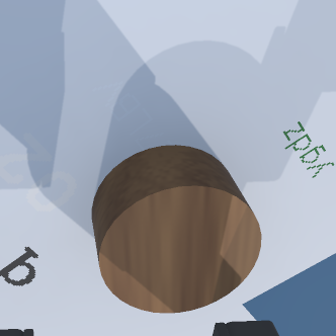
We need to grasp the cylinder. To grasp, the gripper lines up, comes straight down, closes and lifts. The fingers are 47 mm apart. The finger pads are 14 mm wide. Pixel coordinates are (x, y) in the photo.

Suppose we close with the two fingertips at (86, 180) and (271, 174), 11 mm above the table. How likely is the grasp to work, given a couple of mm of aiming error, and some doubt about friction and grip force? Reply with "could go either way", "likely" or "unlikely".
could go either way
